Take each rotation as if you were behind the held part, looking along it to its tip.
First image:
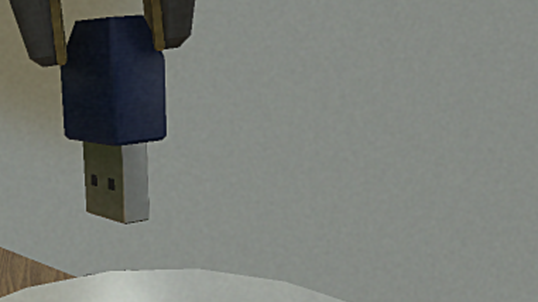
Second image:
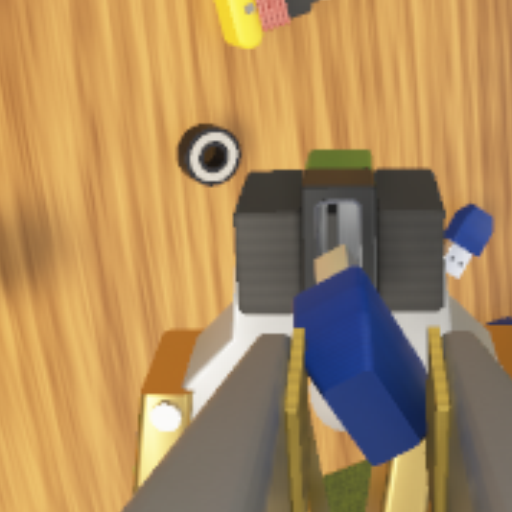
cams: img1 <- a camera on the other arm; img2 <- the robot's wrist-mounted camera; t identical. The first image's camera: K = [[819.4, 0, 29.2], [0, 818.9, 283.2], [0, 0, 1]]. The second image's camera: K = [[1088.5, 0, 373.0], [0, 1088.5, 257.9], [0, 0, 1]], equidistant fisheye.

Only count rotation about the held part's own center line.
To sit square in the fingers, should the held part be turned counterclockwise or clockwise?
clockwise
